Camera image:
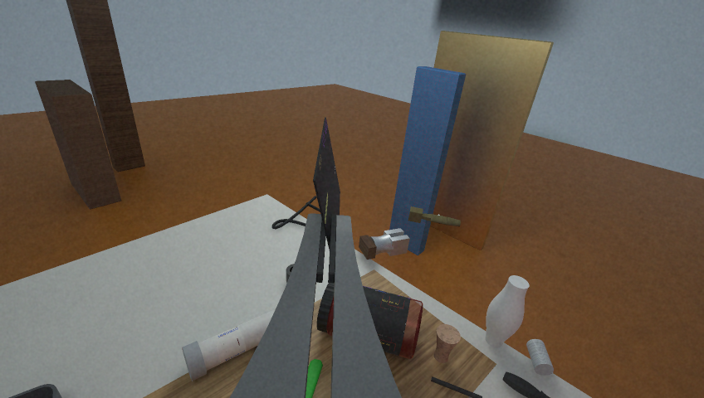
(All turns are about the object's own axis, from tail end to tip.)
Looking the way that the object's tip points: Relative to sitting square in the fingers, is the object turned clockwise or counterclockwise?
counterclockwise
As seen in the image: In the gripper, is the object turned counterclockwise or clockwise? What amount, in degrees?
counterclockwise, 13 degrees
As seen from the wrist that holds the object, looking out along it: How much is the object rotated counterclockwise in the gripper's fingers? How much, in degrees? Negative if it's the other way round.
13
